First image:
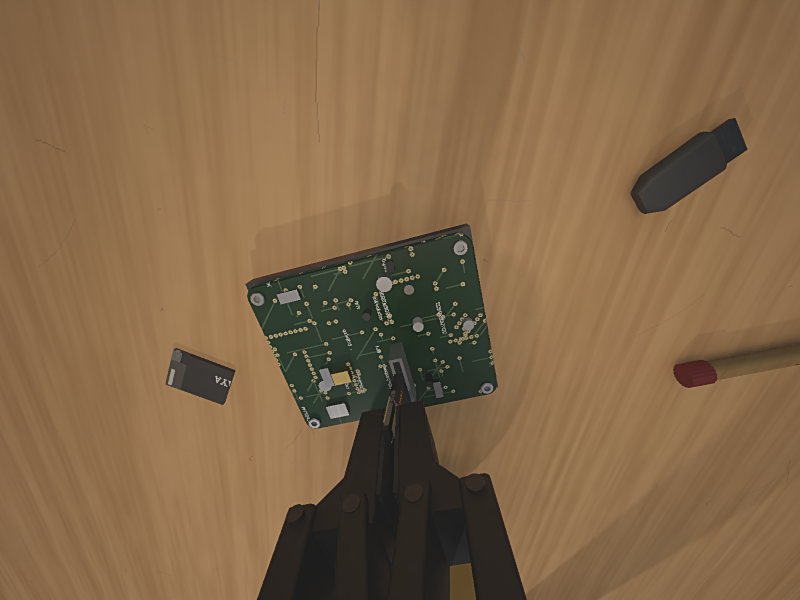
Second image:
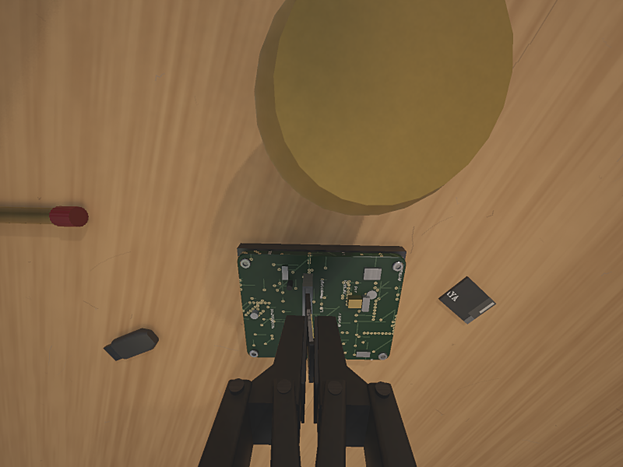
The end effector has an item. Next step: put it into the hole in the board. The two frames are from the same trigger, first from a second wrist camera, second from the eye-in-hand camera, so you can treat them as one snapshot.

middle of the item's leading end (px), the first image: [403, 397]
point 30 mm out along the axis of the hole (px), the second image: [305, 350]
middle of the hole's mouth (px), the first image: [403, 385]
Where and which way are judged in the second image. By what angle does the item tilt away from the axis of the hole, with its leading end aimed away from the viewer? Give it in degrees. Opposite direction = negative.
-3.6
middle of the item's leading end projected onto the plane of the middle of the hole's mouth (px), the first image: [403, 389]
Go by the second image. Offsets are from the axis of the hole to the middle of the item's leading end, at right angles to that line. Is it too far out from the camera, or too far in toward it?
Too far in toward the camera, 2 mm.
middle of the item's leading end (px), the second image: [307, 310]
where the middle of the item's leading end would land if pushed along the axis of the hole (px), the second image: [307, 304]
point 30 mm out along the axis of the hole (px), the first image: [403, 439]
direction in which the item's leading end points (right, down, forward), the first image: [0.11, -0.32, 0.94]
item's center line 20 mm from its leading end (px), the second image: [309, 341]
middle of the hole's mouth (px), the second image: [307, 307]
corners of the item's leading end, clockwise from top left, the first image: [394, 373], [399, 372], [412, 420], [408, 420]
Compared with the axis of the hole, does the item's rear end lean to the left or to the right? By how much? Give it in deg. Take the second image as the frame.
right, 4.9°
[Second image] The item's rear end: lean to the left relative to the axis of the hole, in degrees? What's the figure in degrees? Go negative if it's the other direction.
-4.9
